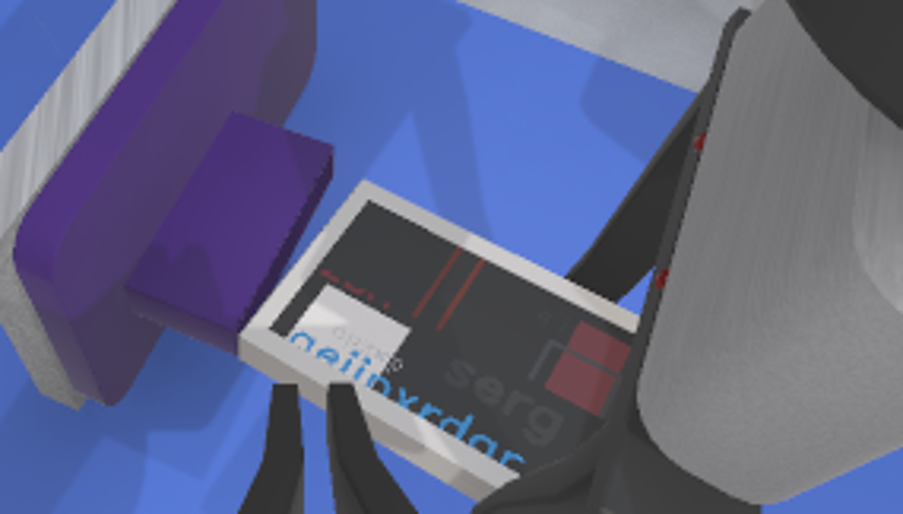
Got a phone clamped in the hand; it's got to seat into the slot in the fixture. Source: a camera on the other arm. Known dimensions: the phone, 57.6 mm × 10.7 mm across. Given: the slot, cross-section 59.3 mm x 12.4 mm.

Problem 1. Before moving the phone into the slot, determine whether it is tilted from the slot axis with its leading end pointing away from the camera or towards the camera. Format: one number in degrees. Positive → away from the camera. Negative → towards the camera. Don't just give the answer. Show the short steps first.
If it were straight, the phone would be seen about 78° from end-on
It's seen about 74° from end-on
Its tail end leans 78 - 74 = 4° towards the camera, so its leading end points away from the camera
Answer: 4
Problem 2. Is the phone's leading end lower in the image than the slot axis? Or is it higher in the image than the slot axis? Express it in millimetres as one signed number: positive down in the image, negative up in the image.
2.8
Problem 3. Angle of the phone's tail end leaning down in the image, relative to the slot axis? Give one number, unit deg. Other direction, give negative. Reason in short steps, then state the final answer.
Leading end at [302, 264]
50 mm back along its center line: [483, 363]
If it were straight, that would be at [495, 338]
The difference has a component of 27.2 px down in the image
At about 4.25 px/mm, that's 27.2 / 4.25 = 6.4 mm
Its tail end leans asin(6.4 / 50) = 7° that way, so its leading end points up in the image
Answer: 7
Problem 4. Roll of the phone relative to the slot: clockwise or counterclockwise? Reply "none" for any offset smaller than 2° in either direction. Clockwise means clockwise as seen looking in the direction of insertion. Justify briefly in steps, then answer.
Across its leading end, its midline runs from [239, 345] to [359, 192]
Matched to the slot, that would run from [239, 350] to [359, 186]
So it's rolled about 5° clockwise
Answer: clockwise
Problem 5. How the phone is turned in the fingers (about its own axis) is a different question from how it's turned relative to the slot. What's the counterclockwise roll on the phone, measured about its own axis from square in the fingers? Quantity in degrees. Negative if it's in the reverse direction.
1
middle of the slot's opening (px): [288, 247]
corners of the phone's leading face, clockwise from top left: [361, 180], [357, 203], [239, 355], [238, 334]
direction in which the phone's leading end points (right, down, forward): [-0.83, -0.44, 0.34]
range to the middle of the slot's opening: 25.4 cm
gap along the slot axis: 6.7 mm
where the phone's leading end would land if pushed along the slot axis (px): [278, 255]
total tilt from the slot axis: 8°
